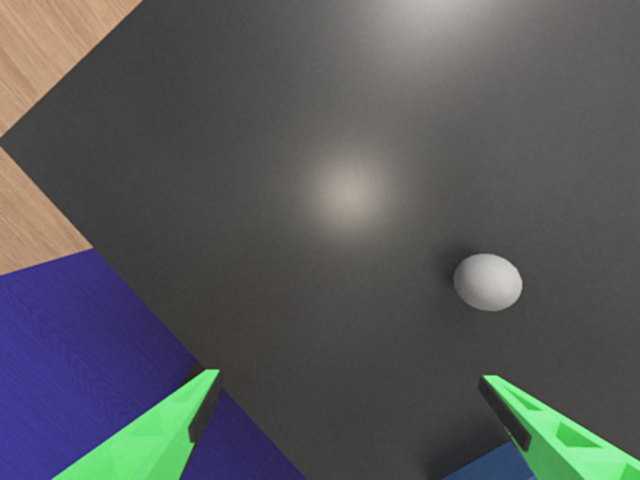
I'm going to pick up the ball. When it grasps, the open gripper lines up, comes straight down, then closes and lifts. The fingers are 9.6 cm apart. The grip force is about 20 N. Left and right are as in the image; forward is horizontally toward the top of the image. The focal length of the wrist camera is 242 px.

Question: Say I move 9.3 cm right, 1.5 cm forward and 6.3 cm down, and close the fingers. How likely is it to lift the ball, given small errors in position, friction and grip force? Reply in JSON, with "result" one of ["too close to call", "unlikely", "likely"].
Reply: {"result": "too close to call"}

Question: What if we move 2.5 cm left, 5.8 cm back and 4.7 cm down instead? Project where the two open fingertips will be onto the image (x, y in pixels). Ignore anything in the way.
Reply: (223, 392) and (376, 396)

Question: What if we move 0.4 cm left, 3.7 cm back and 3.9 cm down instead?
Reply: (250, 377) and (419, 380)

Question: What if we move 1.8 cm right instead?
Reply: (271, 377) and (528, 383)

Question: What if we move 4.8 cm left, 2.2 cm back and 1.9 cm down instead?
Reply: (145, 381) and (343, 386)
